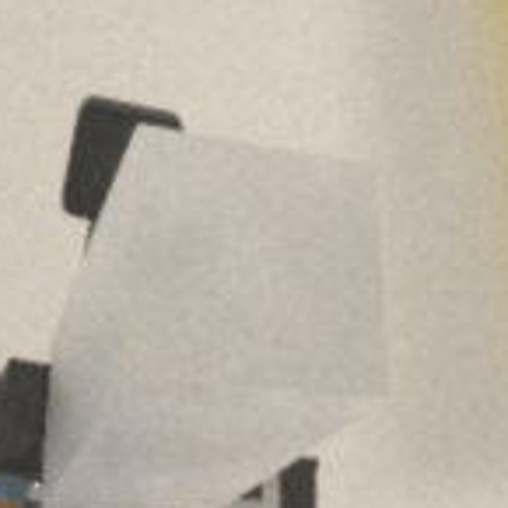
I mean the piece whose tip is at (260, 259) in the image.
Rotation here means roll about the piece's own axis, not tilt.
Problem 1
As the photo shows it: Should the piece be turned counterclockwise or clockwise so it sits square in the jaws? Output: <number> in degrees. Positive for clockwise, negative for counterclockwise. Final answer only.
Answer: 4
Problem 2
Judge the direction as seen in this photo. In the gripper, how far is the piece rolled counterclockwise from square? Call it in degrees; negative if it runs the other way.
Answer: 4
